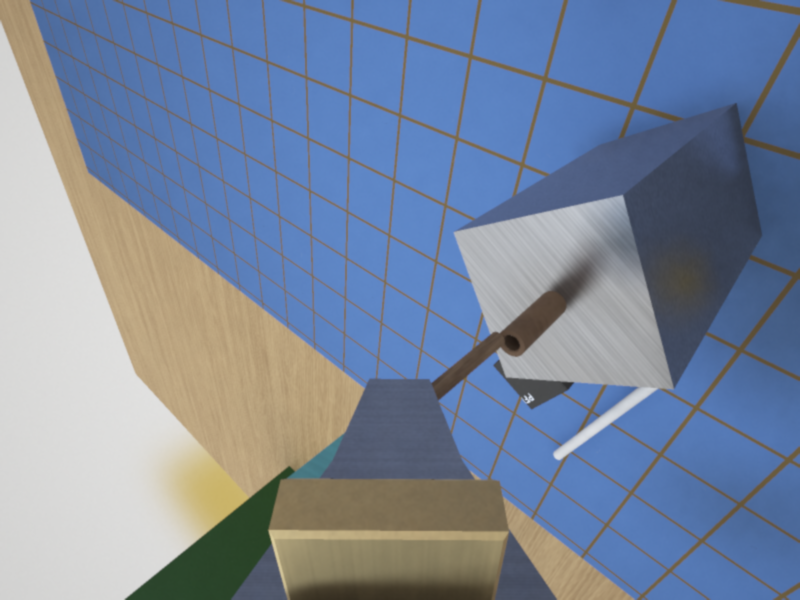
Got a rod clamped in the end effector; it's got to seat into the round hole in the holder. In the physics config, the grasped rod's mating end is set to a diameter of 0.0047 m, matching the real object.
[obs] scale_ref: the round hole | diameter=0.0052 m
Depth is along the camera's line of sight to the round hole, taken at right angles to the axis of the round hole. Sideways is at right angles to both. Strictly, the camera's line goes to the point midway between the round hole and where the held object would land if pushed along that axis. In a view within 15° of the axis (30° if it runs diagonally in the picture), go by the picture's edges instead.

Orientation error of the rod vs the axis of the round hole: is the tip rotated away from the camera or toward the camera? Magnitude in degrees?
toward, 5°
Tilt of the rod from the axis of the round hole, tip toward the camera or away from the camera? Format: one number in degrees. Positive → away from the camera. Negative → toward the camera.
-5
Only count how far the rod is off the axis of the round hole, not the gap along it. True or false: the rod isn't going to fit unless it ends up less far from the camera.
True
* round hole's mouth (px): [511, 343]
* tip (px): [498, 338]
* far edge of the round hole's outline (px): [506, 347]
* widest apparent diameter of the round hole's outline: 19 px
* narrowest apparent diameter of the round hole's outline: 13 px
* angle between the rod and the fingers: 45°
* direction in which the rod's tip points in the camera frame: [0.70, -0.46, 0.54]
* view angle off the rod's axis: 51°
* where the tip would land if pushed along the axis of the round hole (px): [498, 338]
